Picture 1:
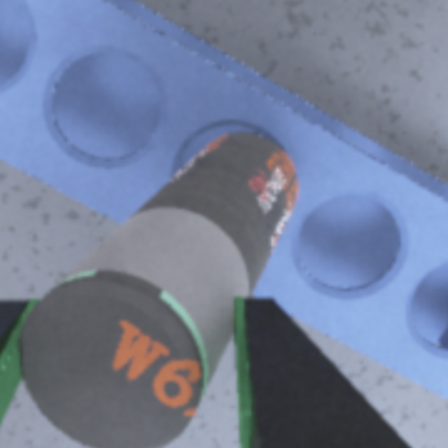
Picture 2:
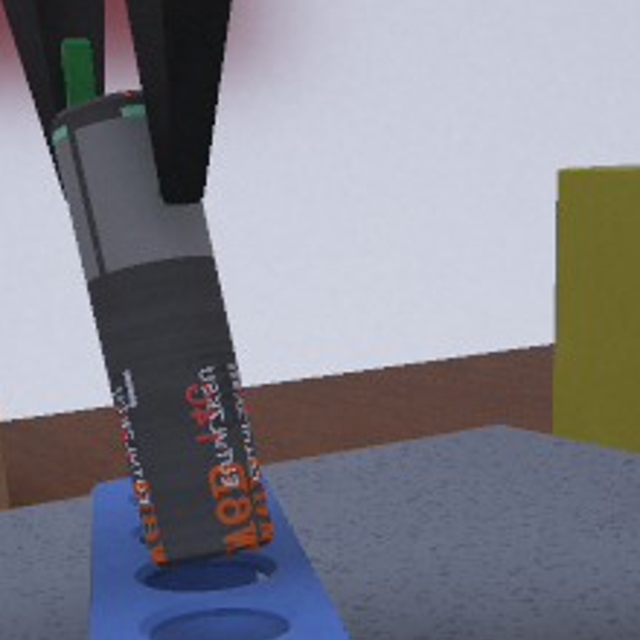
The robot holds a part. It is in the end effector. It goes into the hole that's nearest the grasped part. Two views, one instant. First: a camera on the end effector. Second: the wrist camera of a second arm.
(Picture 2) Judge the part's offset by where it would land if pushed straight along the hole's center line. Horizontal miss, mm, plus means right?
2.1 mm
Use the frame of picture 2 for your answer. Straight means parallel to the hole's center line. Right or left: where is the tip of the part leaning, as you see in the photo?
right
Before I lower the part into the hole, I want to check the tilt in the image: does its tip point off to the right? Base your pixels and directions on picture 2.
Yes
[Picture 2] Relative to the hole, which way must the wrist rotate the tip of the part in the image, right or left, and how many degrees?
Left, 8 degrees
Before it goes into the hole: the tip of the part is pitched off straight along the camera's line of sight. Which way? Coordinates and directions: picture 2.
Toward the lens
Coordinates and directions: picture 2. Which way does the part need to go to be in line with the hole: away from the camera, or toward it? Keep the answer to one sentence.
It needs to go away from the camera.
